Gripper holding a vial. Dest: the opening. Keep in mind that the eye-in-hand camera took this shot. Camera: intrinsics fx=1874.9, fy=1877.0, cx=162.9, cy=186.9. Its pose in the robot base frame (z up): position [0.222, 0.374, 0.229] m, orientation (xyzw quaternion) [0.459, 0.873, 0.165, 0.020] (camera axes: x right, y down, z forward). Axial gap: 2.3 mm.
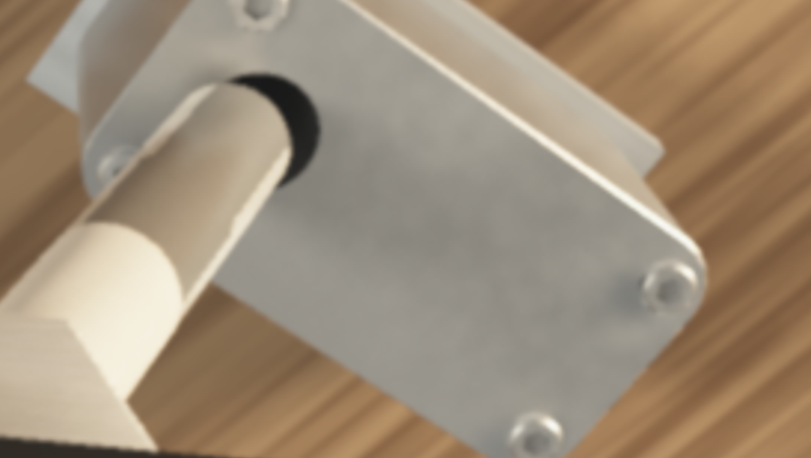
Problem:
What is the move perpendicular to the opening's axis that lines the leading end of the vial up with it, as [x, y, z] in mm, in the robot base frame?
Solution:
[-1.4, 2.4, 0.1]
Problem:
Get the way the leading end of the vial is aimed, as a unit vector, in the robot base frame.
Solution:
[-0.31, 0.29, -0.90]
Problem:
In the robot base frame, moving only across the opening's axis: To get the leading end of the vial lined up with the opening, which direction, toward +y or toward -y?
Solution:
+y
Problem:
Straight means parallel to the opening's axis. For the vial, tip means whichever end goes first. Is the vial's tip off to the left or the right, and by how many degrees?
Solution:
The right, 21°
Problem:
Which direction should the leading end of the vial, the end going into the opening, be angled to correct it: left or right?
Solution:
left
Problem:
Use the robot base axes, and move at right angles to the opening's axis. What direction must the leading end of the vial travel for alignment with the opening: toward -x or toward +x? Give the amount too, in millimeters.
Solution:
1 mm -x
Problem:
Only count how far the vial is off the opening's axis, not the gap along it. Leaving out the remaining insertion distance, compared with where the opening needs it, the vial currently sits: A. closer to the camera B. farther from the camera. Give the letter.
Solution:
A
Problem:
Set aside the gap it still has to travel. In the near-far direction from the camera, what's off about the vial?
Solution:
It's too near the camera.
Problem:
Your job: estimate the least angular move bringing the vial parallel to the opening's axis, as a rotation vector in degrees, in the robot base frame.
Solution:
[-17, -13, 2]
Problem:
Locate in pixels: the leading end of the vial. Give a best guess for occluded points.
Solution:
[233, 138]
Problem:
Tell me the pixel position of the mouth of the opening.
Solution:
[256, 133]
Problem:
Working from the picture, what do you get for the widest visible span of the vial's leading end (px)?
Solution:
109
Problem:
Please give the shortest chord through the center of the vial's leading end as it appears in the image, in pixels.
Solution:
98
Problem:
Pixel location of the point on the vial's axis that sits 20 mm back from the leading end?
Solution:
[175, 210]
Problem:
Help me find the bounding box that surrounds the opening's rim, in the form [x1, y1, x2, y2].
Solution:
[193, 72, 320, 192]
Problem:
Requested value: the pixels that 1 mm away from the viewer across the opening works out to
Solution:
8.7
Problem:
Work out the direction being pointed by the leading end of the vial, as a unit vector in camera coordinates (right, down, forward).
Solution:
[0.31, -0.37, 0.87]
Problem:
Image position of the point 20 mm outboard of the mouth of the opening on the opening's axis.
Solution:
[278, 205]
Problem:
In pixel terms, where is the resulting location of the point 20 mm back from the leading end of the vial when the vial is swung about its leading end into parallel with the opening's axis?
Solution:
[253, 212]
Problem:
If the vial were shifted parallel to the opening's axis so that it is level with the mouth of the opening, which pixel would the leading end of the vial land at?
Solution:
[231, 131]
